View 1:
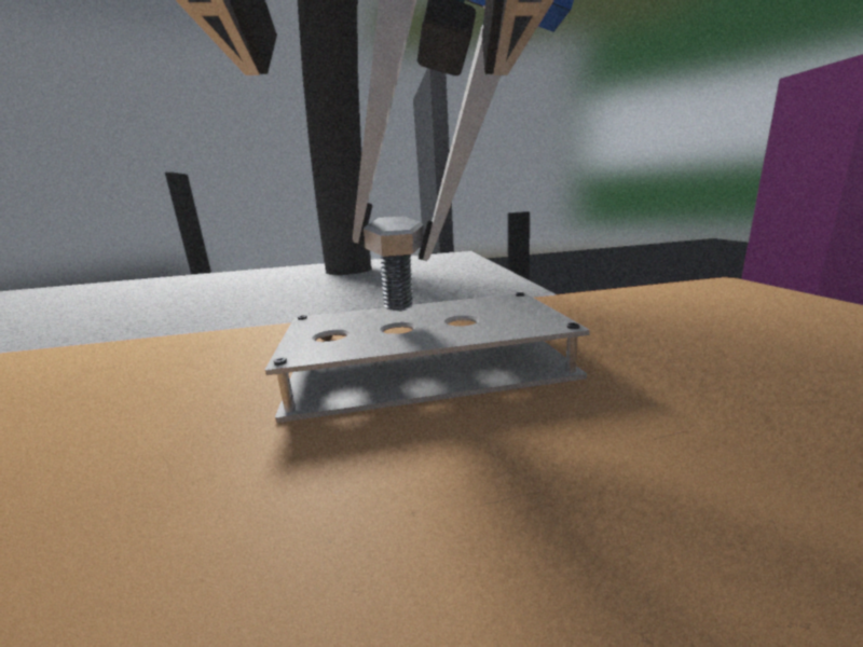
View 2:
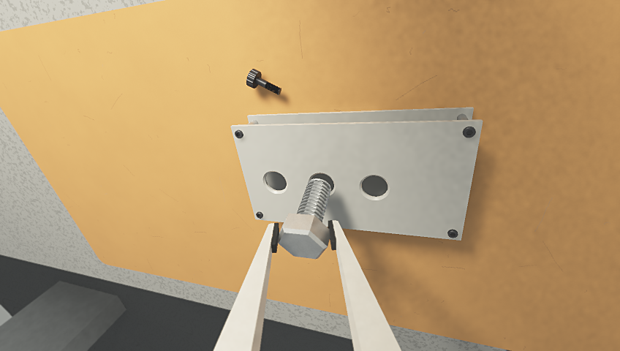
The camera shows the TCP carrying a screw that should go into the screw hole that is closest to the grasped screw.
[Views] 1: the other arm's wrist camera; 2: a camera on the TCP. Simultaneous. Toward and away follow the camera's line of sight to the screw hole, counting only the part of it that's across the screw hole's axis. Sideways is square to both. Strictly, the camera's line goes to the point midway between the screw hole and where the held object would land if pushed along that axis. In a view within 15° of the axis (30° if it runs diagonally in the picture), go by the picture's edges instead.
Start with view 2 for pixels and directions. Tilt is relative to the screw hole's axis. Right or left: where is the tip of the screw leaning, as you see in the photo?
left
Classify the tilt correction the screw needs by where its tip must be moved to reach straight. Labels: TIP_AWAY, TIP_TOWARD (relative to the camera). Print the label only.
TIP_AWAY
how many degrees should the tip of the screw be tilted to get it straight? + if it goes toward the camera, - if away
-11°
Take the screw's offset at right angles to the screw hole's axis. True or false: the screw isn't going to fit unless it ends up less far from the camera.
False
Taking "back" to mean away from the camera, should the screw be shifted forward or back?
back
